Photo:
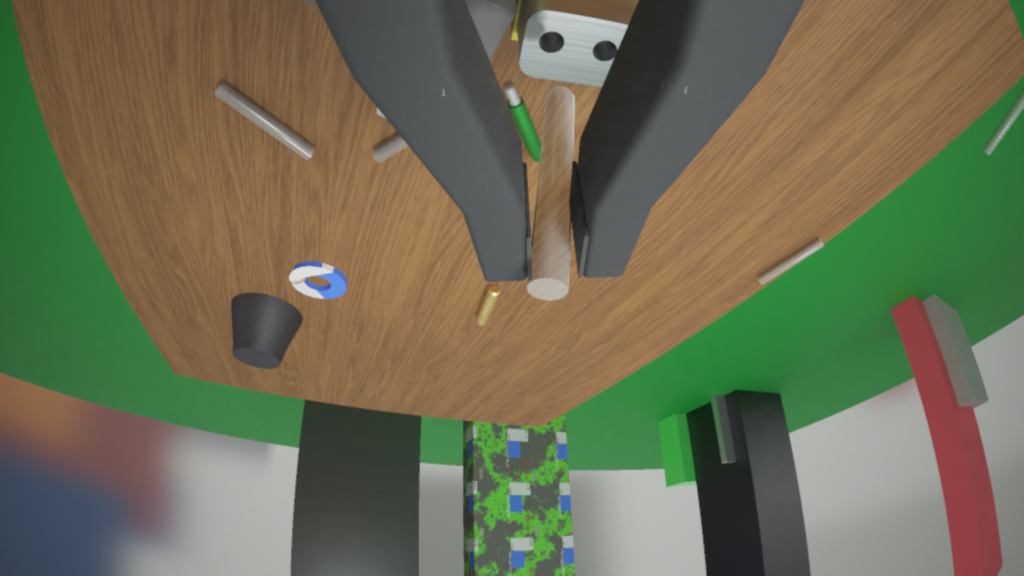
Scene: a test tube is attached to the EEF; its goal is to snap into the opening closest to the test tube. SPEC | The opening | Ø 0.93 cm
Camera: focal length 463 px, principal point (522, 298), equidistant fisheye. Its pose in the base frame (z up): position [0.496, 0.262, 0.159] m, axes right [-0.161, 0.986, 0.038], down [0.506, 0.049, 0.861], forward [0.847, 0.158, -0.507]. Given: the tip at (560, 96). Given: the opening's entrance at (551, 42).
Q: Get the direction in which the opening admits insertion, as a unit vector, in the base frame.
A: [0.00, 0.00, -1.00]
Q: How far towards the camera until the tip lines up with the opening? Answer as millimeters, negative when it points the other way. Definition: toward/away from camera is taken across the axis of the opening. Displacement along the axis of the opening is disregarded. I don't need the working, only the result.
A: -1
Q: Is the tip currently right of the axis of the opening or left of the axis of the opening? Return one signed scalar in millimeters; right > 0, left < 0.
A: 0
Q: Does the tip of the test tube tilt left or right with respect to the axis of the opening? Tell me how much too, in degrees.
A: 7.2 deg right
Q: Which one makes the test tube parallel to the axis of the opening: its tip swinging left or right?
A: left
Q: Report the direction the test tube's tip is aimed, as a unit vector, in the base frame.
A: [-0.02, 0.13, -0.99]
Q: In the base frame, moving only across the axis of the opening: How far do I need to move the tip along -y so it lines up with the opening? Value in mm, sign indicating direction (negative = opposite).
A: -1
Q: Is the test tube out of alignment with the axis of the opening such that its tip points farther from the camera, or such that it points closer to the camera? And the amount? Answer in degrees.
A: 1.6 deg farther
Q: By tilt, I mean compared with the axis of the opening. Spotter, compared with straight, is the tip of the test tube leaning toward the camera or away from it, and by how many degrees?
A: Away from the camera, 1.6°
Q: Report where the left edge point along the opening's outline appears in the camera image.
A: (538, 44)
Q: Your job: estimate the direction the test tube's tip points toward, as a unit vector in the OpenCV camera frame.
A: [0.09, -0.86, 0.51]
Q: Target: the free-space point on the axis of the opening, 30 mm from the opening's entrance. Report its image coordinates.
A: (559, 86)
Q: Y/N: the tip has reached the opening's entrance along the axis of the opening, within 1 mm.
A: no
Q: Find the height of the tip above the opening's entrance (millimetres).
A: 37
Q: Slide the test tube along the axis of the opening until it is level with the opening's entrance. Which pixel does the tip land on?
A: (550, 40)
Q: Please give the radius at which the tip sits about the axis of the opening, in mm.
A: 1
